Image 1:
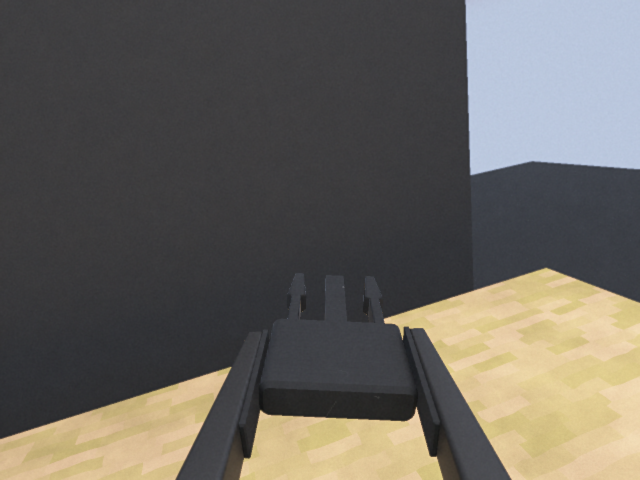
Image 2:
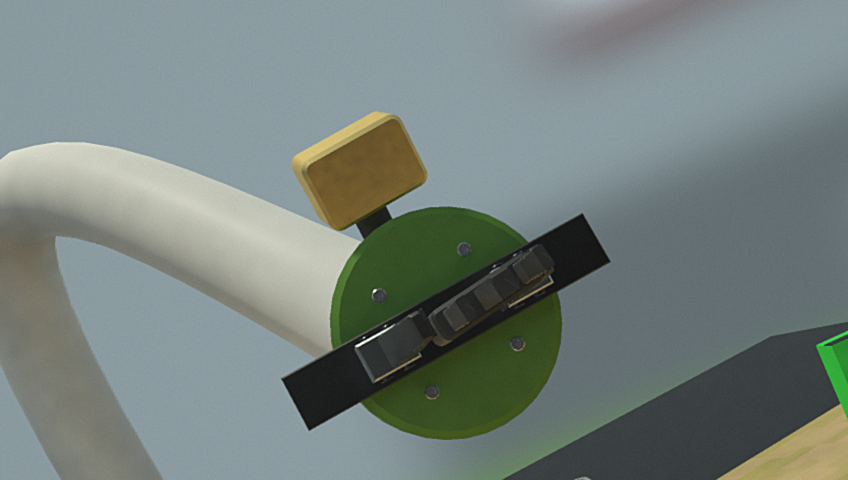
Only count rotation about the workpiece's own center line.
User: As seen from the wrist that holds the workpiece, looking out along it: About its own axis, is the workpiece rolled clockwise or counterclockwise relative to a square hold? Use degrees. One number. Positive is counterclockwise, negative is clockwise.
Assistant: -5

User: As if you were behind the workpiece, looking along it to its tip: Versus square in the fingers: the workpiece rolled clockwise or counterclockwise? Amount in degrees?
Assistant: clockwise, 5°
